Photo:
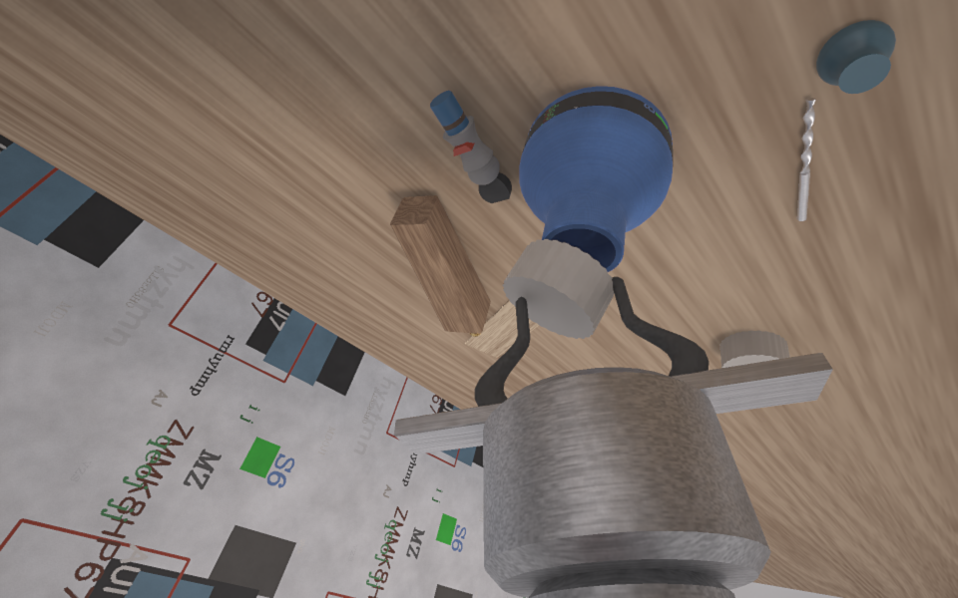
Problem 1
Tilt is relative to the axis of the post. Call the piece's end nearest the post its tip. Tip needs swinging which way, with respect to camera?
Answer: Away from the camera.

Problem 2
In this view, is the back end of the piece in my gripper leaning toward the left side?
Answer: Yes

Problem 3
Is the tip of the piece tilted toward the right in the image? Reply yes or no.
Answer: yes

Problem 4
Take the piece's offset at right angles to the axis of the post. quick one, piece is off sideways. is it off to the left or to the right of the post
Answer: to the left

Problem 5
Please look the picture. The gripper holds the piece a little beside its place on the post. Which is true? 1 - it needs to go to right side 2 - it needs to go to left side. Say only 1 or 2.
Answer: 1

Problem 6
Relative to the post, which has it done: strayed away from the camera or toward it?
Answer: away
